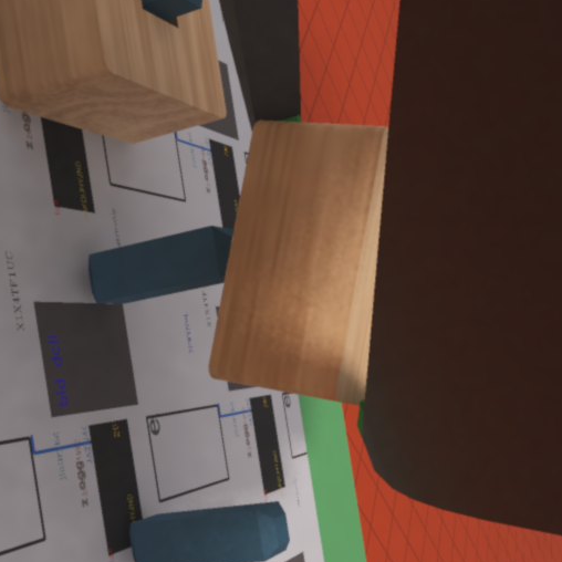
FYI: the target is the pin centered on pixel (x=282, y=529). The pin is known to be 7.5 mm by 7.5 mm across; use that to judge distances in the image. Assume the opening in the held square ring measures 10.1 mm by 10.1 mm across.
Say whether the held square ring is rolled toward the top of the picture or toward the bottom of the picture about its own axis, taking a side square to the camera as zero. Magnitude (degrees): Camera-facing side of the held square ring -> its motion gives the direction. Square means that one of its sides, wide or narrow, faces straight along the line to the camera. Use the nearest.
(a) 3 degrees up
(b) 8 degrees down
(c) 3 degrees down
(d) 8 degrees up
d
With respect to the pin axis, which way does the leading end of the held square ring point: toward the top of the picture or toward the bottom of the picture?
Up
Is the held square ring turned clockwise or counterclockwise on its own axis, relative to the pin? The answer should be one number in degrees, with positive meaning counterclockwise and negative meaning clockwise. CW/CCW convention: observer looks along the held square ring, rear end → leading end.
-9
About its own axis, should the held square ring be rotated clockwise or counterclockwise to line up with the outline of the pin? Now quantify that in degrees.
Counterclockwise, 9 degrees
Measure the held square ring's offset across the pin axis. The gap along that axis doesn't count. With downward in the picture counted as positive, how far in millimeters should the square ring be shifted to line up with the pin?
+37.0 mm
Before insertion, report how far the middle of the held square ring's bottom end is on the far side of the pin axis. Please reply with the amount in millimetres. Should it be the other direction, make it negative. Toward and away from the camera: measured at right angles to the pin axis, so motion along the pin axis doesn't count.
-0.6
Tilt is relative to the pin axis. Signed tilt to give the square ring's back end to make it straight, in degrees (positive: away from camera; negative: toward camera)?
+3°
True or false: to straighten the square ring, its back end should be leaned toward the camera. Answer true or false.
false
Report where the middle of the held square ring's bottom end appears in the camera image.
[289, 272]
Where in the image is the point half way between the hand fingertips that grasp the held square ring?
[330, 295]
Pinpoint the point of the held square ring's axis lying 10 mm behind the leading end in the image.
[351, 280]
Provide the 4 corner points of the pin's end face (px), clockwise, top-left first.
[274, 518], [285, 513], [290, 540], [278, 546]
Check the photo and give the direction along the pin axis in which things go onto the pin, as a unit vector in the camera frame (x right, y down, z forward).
[-0.91, 0.15, 0.38]
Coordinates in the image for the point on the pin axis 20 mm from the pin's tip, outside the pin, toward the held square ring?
[410, 517]
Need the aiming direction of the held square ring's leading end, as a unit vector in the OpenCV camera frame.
[-0.90, -0.15, 0.42]
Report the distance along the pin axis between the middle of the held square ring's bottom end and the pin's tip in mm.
7.5 mm
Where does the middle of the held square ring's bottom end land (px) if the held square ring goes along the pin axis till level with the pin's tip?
[243, 281]
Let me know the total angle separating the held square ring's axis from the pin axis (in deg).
17 degrees
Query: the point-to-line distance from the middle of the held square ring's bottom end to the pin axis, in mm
37.0 mm
